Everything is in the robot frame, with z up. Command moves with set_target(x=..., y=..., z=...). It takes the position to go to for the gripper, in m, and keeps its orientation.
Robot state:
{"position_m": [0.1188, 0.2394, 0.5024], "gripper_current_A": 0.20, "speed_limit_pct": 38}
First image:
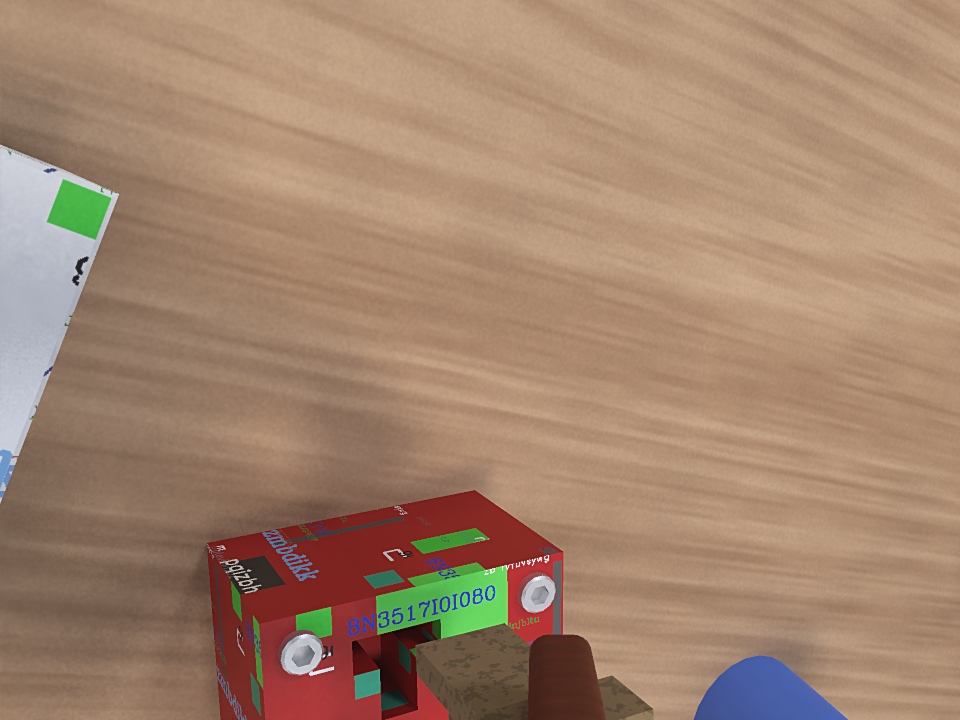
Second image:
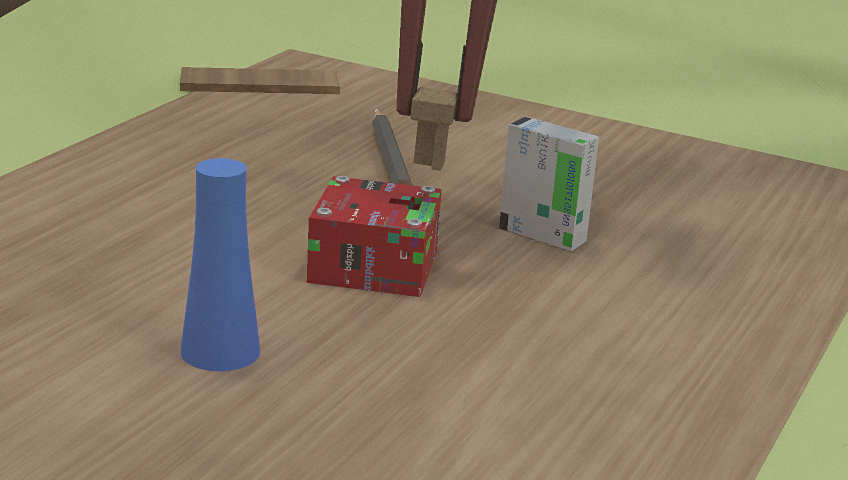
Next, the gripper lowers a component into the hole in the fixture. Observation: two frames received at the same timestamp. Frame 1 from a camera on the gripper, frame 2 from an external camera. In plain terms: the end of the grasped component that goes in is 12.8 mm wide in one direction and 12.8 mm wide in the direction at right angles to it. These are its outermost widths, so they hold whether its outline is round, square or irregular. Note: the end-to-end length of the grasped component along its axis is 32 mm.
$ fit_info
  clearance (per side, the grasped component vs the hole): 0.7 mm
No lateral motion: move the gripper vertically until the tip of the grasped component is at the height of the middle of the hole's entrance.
set_target(x=0.1188, y=0.2394, z=0.4825)
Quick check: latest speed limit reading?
38%
